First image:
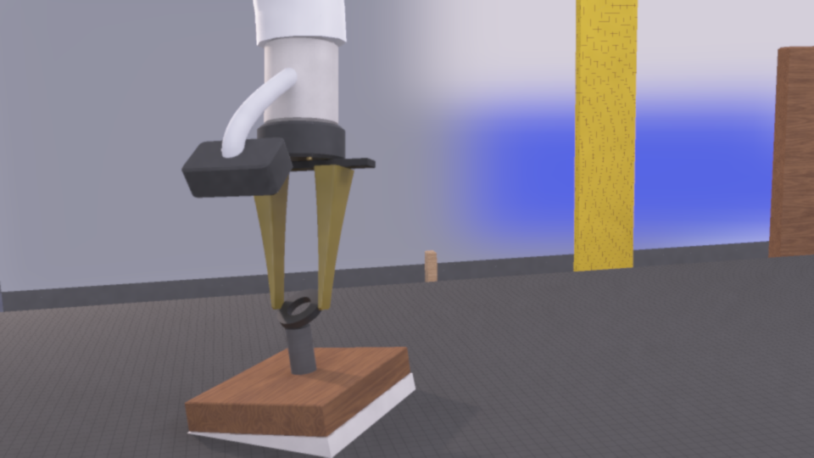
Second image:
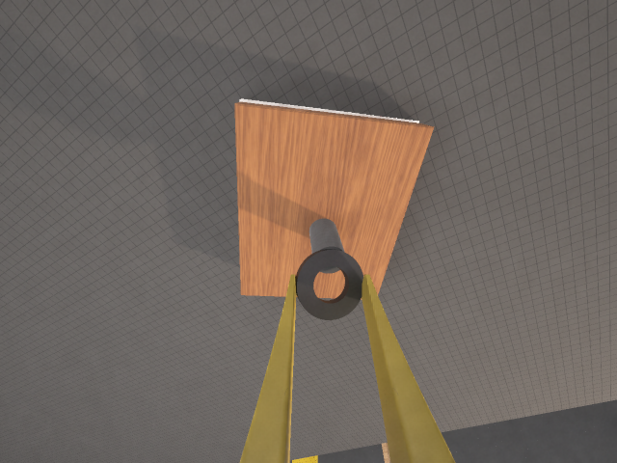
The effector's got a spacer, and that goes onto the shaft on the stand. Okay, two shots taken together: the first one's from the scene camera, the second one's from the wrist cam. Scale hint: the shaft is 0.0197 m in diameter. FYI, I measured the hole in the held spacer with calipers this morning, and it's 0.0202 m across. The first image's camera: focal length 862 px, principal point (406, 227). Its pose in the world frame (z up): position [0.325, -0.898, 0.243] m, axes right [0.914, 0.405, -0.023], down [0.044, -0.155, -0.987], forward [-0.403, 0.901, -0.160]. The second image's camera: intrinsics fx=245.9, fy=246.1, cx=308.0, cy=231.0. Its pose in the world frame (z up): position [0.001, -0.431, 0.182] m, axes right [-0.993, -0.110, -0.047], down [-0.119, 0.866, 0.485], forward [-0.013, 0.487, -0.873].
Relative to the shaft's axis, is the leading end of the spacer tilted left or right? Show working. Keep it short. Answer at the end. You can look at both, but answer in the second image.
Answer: Leading end at (328, 282)
10 mm back along its center line: (333, 286)
If it were straight, that would be at (330, 295)
The difference has a component of 4.8 px right
At about 1.89 px/mm, that's 4.8 / 1.89 = 2.5 mm
Its back end leans asin(2.5 / 10) = 14° that way, so its leading end points left
=> left
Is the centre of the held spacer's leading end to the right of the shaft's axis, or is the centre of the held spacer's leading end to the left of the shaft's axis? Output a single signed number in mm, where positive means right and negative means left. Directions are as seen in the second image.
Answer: -3.7
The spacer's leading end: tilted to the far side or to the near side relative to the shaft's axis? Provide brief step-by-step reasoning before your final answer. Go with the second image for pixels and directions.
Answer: Leading end at (328, 282)
10 mm back along its center line: (333, 286)
If it were straight, that would be at (330, 295)
The difference has a component of 6.1 px to the near side
At about 1.39 px/mm, that's 6.1 / 1.39 = 4.4 mm
Its back end leans asin(4.4 / 10) = 26° that way, so its leading end points to the far side
=> far side
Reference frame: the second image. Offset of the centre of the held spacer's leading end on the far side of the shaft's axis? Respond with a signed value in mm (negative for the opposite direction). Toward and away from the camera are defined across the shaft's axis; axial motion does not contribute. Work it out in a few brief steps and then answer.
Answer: The second image: leading end at (328, 282), shaft at (329, 260)
The first image: leading end at (302, 311), shaft at (297, 326)
Let g be the gap along the axis, d the offset away from the second image's camera, and s the offset to the right in the second image
s ≈ -3.7 mm
In the second image it looks 11.9 mm out along the axis: 0.61 g + 0.79 d + 0.02 s = 11.9
In the first image it looks 10.9 mm out along the axis: 0.98 g + 0.2 d + 0.05 s = 10.9
Solving: g = 9.8 mm, d = 7.6 mm
=> 7.6
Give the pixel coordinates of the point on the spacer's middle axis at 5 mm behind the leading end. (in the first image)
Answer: (299, 307)
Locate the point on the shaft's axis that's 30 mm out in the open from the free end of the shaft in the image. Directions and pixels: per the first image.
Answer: (292, 288)
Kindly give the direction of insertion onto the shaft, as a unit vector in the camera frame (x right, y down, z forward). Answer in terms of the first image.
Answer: [0.13, 0.99, 0.11]
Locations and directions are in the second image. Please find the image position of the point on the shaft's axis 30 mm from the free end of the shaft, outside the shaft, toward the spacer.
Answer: (338, 297)
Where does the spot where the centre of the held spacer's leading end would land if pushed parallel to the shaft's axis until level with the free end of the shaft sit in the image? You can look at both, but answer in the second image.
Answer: (326, 271)
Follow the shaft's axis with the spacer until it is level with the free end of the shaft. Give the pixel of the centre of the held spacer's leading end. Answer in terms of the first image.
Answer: (304, 323)
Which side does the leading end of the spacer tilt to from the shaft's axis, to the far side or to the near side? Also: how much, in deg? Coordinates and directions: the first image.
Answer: far side, 23°
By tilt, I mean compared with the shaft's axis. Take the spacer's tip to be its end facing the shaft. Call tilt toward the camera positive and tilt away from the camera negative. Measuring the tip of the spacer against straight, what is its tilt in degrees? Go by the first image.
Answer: -23°
